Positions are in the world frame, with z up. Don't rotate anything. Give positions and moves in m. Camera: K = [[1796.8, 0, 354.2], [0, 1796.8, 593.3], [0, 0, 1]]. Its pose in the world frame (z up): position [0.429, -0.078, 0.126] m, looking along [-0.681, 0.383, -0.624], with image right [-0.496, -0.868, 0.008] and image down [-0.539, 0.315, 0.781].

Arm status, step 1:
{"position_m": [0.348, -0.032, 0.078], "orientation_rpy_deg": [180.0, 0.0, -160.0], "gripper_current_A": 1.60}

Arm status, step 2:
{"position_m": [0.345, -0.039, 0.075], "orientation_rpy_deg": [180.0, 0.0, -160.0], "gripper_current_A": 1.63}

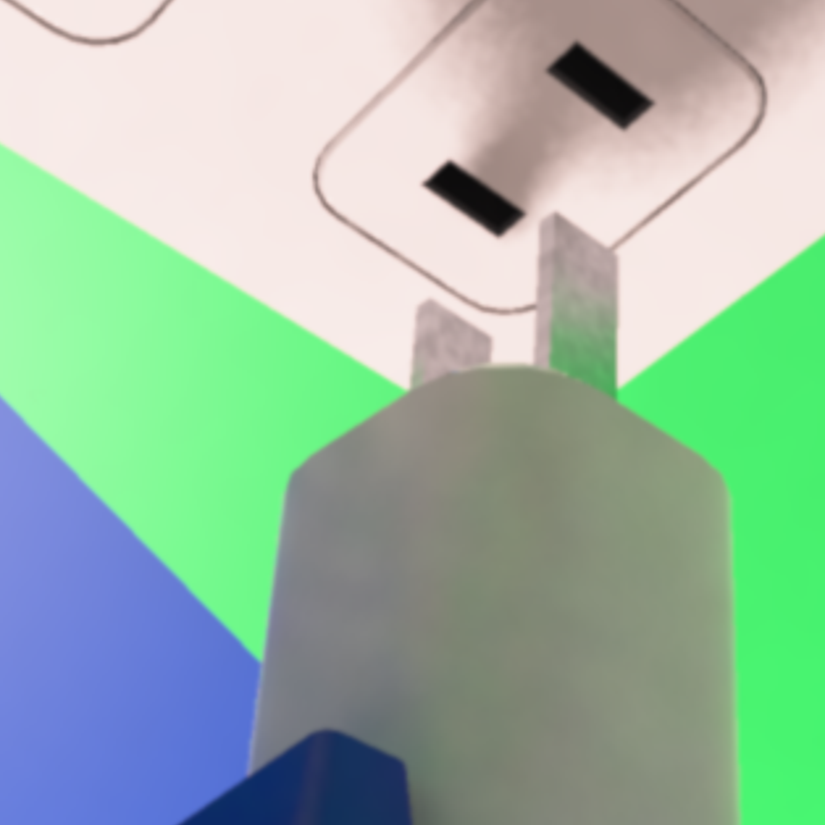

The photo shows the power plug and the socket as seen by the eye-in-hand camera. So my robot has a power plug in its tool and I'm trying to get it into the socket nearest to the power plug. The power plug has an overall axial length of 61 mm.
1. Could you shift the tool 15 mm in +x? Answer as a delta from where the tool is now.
[0.015, 0.000, 0.000]
